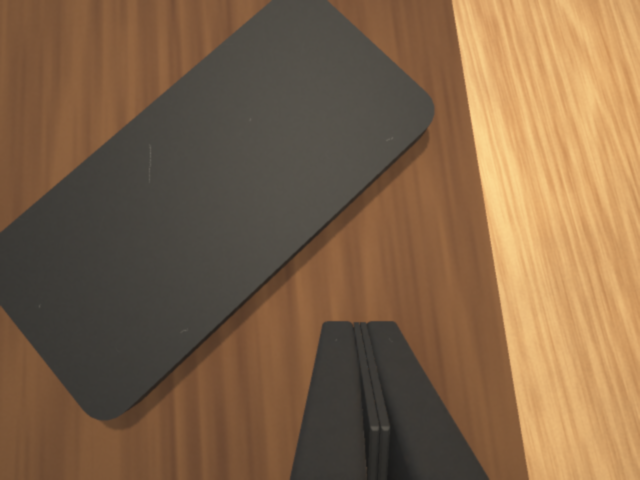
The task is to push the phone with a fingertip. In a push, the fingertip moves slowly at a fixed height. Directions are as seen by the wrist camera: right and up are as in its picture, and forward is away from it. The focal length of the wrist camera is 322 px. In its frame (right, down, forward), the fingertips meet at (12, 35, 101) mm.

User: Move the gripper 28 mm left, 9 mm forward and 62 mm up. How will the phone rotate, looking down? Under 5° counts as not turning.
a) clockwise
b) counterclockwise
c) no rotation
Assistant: b
